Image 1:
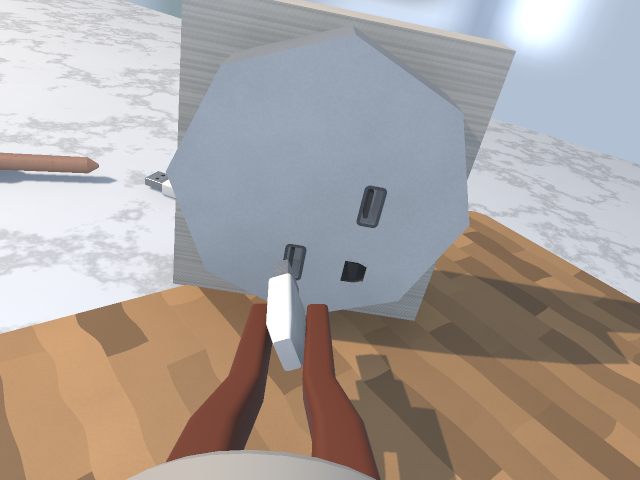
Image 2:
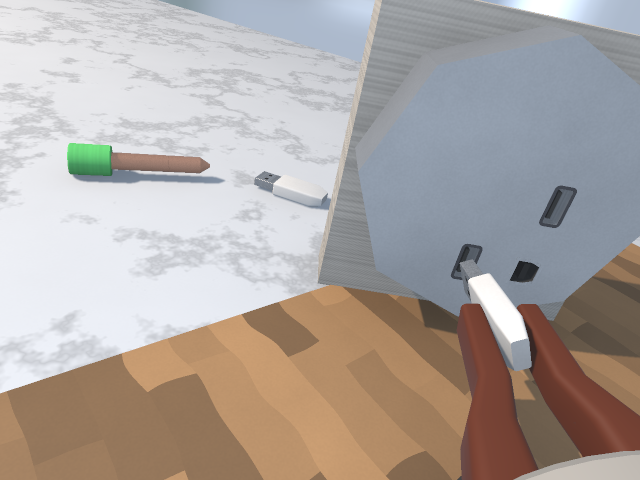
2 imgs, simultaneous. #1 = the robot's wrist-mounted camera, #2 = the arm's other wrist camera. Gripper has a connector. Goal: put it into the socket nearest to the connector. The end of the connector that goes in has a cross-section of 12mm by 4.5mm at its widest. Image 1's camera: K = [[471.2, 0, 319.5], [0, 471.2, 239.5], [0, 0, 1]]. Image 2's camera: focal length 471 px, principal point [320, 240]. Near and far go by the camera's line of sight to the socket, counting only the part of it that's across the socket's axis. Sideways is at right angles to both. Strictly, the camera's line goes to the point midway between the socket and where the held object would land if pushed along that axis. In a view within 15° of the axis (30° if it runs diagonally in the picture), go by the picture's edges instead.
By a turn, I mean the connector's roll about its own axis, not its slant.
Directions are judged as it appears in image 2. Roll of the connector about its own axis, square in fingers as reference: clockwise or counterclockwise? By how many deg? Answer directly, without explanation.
Counterclockwise, 16 degrees
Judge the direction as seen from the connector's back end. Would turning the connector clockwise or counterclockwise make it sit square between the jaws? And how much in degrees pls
Clockwise, 16 degrees
